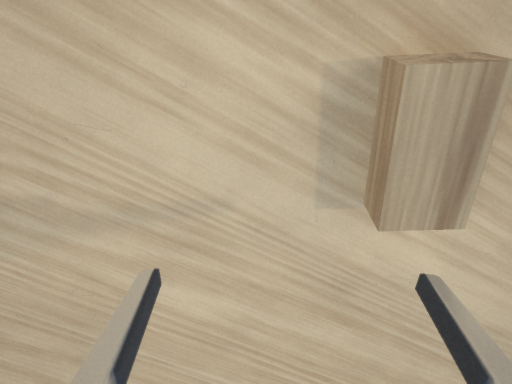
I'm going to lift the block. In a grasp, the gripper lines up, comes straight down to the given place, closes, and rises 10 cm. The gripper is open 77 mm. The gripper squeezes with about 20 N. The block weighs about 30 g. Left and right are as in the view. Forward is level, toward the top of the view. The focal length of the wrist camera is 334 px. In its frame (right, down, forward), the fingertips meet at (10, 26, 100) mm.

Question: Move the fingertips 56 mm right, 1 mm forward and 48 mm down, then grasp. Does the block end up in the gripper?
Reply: Yes

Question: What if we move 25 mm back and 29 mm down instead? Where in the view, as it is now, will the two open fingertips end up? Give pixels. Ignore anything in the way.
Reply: (187, 271) and (374, 275)

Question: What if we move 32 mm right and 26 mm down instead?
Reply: (265, 226) and (474, 229)

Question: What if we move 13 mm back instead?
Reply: (166, 306) and (407, 310)

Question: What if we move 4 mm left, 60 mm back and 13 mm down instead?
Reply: (179, 360) and (361, 363)
